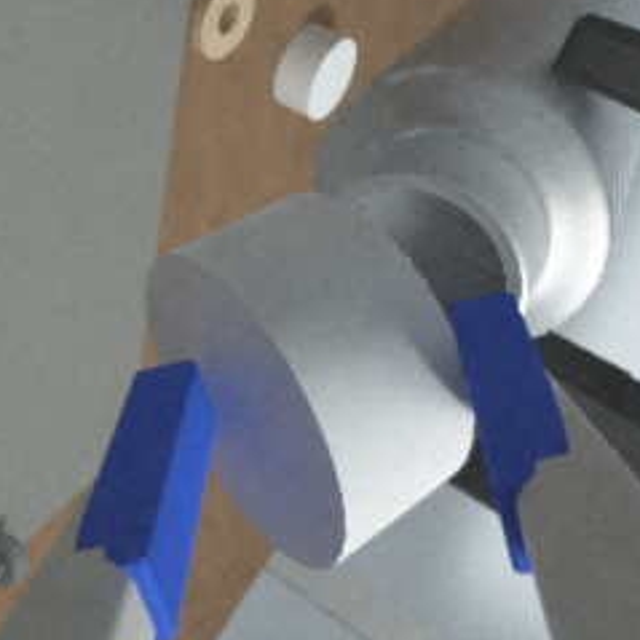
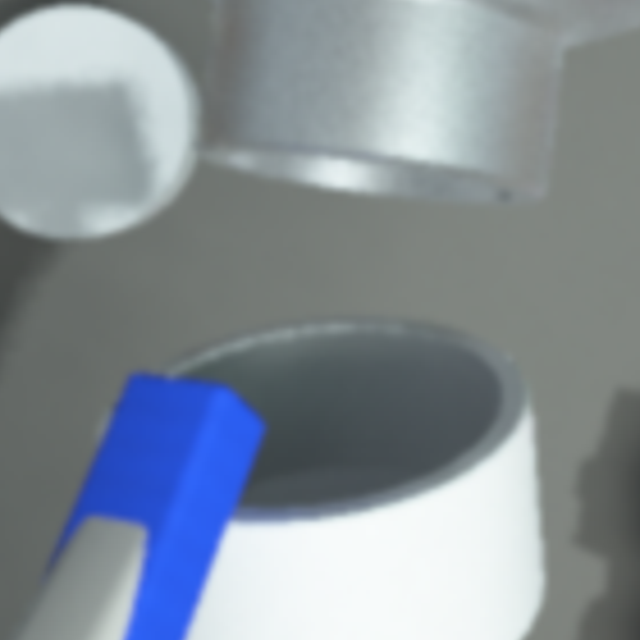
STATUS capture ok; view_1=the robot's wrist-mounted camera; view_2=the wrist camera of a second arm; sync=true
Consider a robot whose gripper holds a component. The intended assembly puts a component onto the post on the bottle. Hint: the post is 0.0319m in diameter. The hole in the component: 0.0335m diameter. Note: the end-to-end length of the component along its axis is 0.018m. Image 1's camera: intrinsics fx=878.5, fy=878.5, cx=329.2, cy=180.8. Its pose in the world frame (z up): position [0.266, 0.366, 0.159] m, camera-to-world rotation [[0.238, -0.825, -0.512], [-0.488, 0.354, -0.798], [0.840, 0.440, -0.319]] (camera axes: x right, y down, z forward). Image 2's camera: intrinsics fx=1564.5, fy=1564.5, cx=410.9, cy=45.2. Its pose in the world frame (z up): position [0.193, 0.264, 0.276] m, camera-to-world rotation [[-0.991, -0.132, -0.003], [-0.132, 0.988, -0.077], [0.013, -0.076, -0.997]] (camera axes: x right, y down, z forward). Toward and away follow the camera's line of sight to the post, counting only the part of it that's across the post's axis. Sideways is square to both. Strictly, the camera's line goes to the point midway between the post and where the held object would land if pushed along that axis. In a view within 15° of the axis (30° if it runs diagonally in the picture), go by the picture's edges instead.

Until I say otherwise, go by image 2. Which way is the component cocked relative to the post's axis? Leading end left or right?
left
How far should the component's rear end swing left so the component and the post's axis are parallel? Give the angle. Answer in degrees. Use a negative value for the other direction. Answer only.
13
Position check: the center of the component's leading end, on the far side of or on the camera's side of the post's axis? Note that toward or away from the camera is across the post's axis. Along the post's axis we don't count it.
far side
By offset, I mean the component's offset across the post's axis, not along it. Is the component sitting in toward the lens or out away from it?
out
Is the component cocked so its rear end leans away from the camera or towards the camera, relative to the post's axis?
away
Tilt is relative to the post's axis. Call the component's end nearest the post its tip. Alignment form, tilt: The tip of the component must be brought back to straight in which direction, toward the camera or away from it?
The tip must be brought back 25° away from the camera.
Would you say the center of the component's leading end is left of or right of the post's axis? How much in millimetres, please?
left, 2.1 mm
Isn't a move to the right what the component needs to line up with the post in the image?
Yes
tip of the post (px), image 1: (414,272)
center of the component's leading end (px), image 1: (357,337)
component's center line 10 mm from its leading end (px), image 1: (292,376)
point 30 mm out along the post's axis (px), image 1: (329,401)
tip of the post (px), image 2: (368,178)
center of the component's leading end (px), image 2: (313,406)
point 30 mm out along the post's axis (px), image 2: (322,522)
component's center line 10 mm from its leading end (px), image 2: (324,507)
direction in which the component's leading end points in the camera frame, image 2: [-0.09, -0.96, -0.25]
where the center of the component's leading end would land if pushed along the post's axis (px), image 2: (345,176)
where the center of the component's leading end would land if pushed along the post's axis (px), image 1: (411,258)
